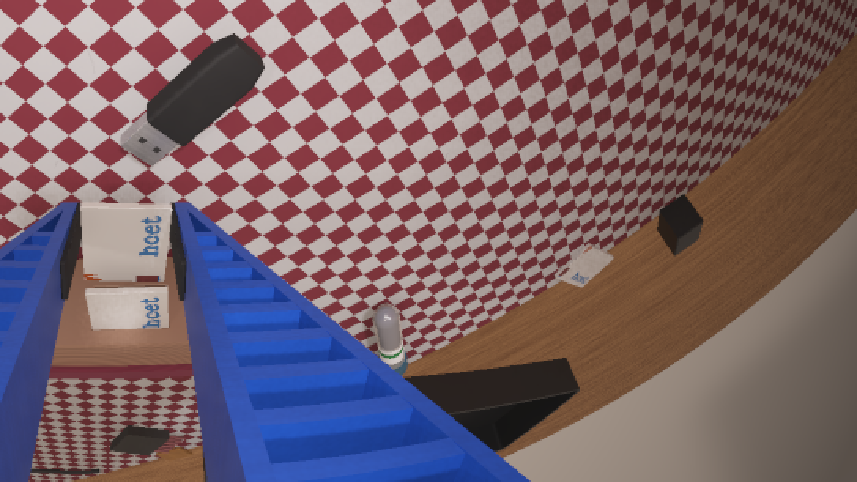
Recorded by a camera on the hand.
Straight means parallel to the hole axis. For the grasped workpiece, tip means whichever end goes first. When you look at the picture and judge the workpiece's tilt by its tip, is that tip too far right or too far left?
The tip is too far left.
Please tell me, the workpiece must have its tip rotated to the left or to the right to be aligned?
To the right.
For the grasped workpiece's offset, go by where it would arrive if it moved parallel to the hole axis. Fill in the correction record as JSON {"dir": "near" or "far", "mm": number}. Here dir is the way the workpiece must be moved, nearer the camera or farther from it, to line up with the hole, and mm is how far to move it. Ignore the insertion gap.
{"dir": "far", "mm": 7.6}
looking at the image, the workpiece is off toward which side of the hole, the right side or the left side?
the left side
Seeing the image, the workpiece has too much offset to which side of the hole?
The left
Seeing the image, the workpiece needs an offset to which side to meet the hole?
The right
